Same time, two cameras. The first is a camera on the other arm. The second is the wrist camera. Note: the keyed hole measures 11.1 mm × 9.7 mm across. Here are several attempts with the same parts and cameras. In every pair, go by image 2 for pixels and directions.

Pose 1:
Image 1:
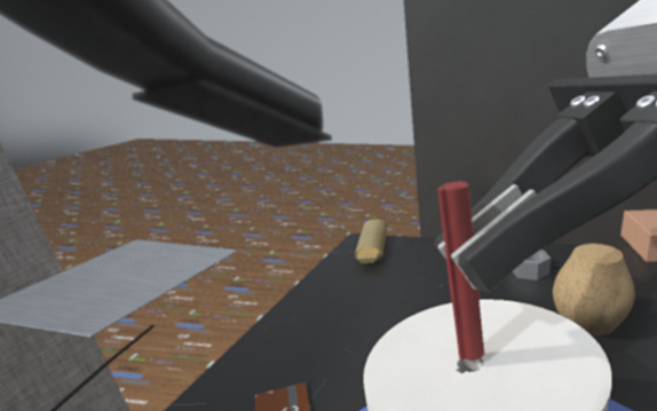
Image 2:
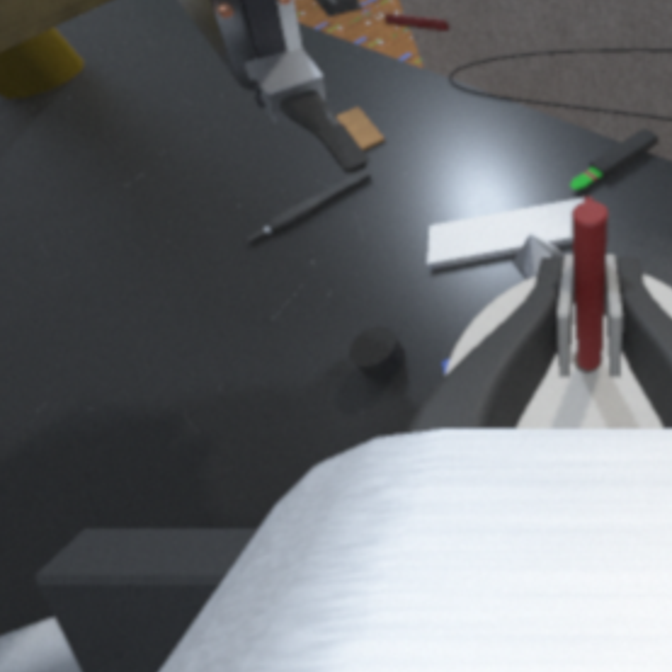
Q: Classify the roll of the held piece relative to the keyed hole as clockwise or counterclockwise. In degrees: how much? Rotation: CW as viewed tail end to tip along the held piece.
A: Clockwise, 18 degrees
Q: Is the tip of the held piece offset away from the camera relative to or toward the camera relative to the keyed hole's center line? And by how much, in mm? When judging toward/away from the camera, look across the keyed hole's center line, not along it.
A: Toward, 2 mm
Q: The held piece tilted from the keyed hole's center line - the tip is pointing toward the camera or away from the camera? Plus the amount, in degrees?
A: Toward, 1 degree
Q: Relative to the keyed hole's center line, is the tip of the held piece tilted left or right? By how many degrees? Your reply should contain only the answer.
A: Left, 6 degrees
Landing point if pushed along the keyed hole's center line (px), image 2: (590, 363)

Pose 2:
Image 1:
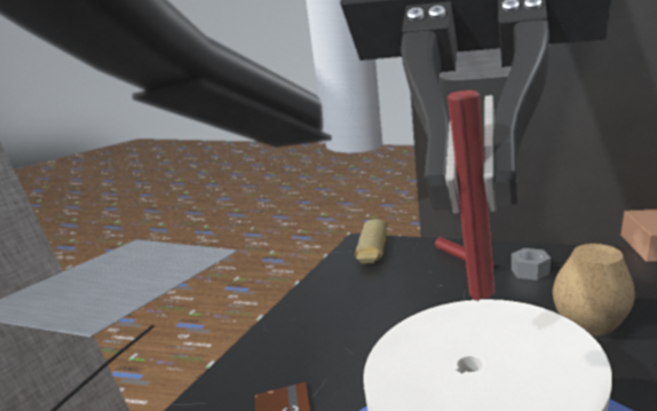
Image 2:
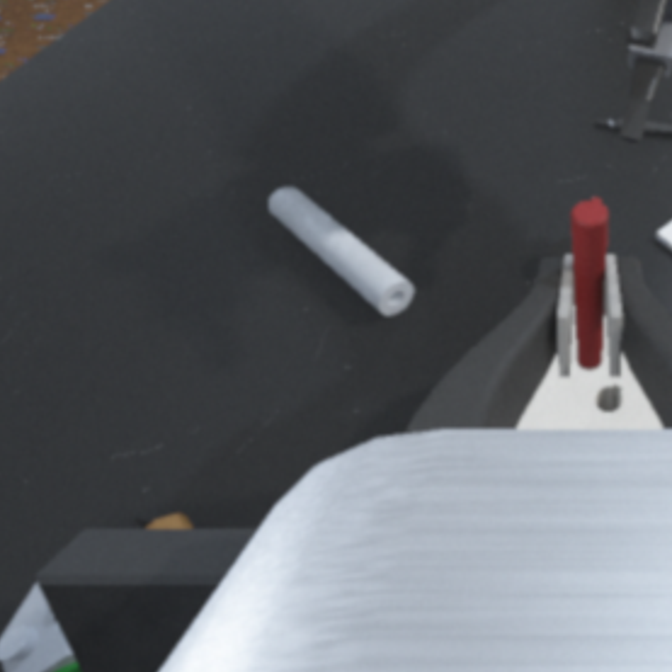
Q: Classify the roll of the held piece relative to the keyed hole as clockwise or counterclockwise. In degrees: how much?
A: Counterclockwise, 19 degrees
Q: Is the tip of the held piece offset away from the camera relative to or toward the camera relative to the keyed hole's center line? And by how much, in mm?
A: Away, 1 mm
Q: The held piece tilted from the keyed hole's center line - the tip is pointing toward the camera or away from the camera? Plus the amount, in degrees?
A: Toward, 4 degrees
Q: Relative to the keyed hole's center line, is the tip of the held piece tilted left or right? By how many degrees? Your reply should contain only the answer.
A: Left, 5 degrees
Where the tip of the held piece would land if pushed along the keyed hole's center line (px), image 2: (595, 398)

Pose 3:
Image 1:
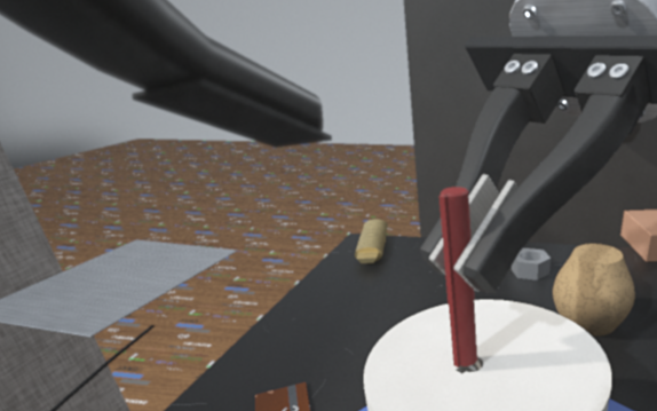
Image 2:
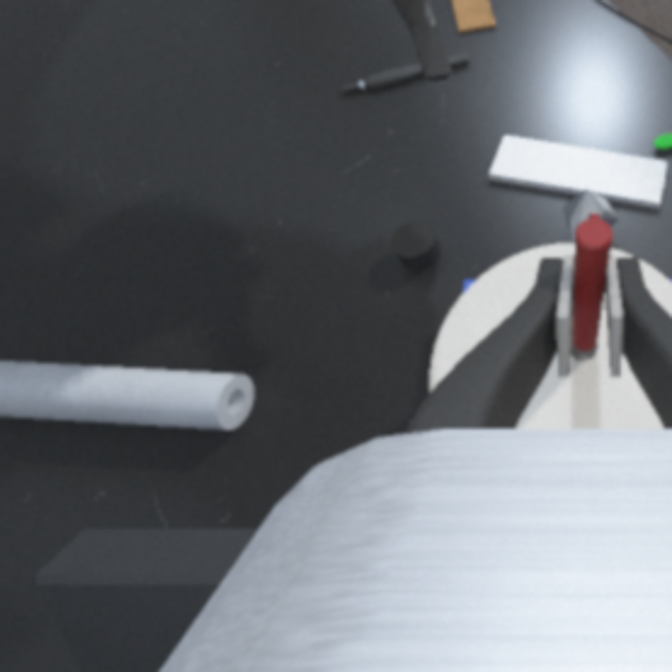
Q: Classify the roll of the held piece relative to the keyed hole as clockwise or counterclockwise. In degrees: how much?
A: 0 degrees
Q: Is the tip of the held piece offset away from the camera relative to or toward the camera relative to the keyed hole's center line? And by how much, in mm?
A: Away, 1 mm
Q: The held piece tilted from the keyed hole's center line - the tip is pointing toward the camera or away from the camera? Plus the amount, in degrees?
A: 0 degrees
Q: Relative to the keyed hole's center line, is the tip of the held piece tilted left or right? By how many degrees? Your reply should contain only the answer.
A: Left, 2 degrees
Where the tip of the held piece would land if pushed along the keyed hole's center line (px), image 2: (585, 342)

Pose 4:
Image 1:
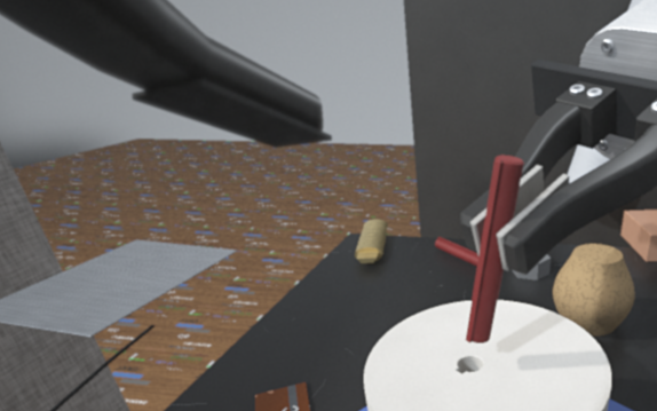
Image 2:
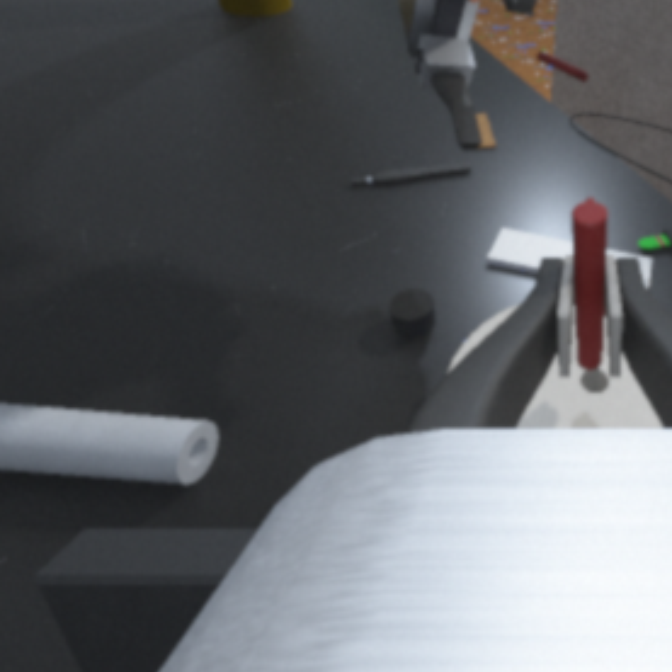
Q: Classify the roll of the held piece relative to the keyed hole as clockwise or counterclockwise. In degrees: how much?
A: Clockwise, 2 degrees
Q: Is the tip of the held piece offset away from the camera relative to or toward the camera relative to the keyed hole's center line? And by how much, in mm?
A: Toward, 2 mm
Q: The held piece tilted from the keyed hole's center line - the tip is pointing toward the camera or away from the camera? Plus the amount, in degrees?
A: Away, 7 degrees
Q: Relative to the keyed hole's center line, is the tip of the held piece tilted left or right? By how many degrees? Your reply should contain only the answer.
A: Right, 5 degrees
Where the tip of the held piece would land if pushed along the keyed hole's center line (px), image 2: (585, 382)

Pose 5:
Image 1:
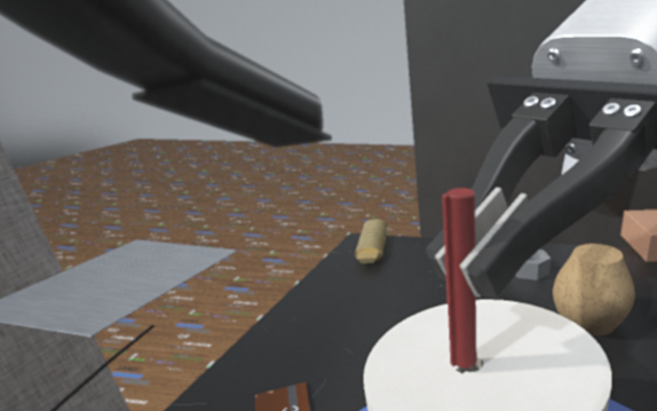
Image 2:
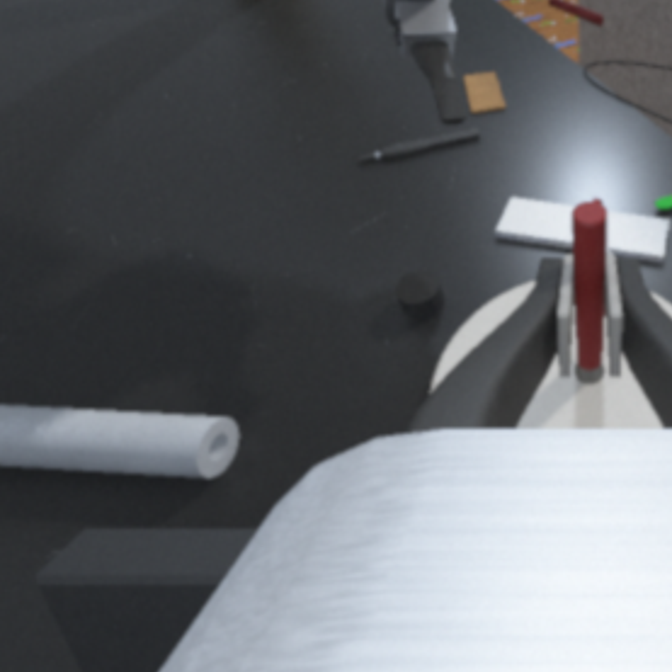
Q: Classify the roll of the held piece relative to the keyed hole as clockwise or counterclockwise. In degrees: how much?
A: Clockwise, 21 degrees
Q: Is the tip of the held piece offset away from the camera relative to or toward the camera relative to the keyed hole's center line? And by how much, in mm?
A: Away, 3 mm
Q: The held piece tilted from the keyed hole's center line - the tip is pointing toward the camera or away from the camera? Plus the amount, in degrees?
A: 0 degrees
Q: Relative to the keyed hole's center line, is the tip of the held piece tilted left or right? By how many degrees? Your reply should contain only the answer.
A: 0 degrees
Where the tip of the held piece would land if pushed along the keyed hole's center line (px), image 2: (589, 363)

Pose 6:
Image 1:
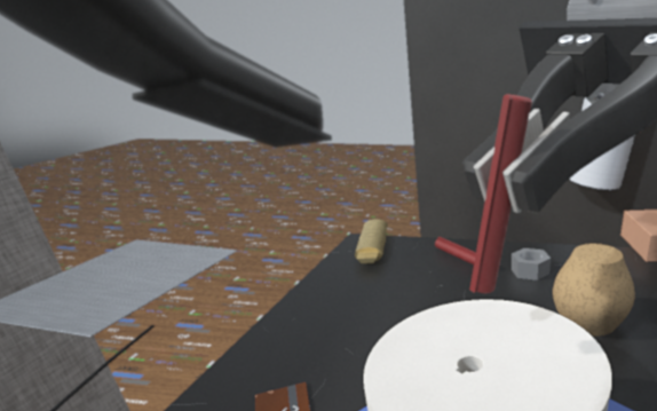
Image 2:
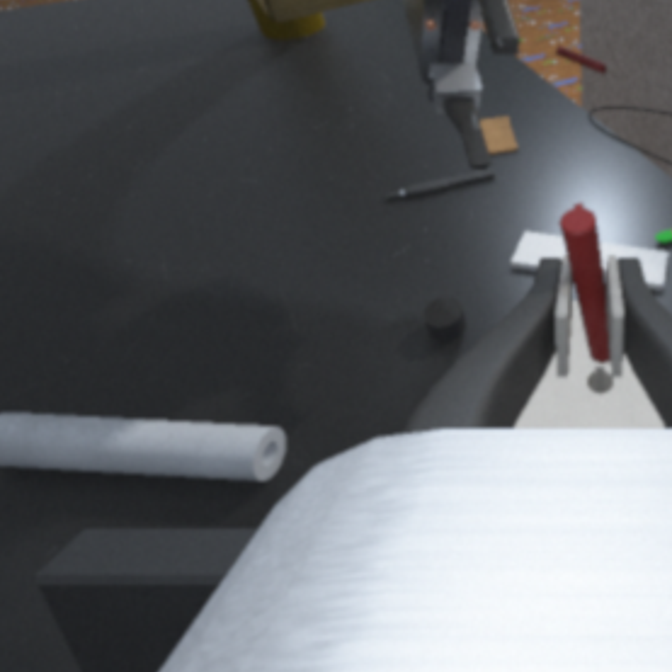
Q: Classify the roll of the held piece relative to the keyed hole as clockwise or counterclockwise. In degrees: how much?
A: 0 degrees
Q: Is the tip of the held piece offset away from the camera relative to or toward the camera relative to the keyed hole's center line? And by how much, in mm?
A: Toward, 7 mm
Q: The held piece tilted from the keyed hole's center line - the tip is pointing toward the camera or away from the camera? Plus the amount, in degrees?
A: Away, 8 degrees
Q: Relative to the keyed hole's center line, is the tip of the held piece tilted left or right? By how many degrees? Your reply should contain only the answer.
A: Right, 6 degrees
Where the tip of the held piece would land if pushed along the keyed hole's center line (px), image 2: (601, 399)
